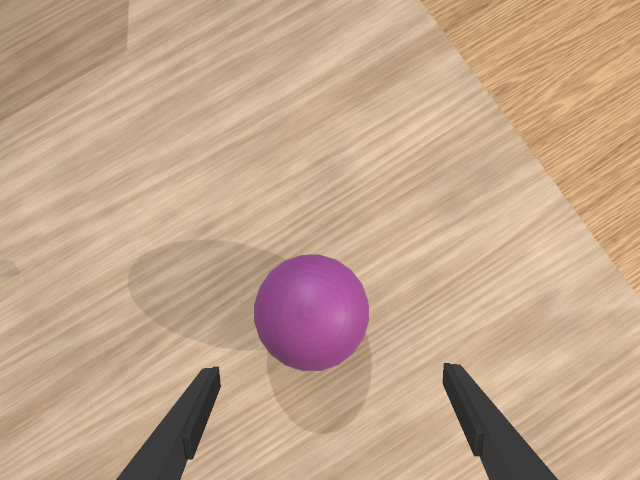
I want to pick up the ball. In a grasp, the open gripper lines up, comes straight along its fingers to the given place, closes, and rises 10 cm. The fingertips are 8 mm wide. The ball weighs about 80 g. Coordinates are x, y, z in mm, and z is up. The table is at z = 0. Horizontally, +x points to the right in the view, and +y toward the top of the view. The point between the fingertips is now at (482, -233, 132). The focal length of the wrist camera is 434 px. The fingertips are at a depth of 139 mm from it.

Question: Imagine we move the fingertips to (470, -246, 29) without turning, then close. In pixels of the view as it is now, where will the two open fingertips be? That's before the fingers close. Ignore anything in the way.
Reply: (243, 370) and (372, 368)

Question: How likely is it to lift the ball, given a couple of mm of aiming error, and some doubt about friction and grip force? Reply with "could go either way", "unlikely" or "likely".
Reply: unlikely

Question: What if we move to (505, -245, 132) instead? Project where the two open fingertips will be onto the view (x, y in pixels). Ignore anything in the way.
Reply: (291, 414) and (517, 411)

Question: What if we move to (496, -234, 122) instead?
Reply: (266, 373) and (475, 370)
